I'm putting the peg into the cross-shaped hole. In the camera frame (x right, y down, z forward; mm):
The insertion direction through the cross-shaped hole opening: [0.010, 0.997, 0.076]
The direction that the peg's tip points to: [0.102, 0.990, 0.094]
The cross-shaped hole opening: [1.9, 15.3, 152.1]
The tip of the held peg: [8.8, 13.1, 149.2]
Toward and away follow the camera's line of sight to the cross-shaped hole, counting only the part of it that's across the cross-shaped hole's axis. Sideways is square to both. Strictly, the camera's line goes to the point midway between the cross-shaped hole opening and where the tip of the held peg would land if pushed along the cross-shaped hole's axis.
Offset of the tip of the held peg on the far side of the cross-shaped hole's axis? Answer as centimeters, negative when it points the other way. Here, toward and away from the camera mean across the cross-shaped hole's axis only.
-0.25

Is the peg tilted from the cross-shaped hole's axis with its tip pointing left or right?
right

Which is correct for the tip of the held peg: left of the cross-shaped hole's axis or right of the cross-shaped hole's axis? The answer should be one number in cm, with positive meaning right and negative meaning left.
0.70

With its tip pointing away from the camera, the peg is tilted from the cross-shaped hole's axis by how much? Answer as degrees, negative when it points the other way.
1
